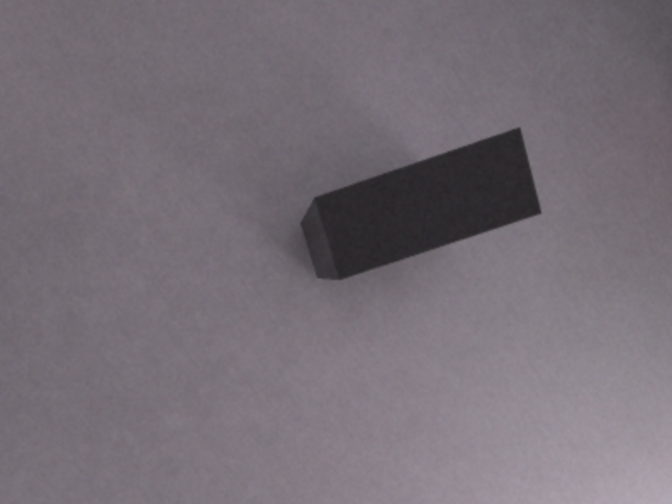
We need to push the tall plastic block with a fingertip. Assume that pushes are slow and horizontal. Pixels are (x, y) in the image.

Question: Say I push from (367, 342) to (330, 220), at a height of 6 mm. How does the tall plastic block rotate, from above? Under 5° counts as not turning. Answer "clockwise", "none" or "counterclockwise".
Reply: clockwise
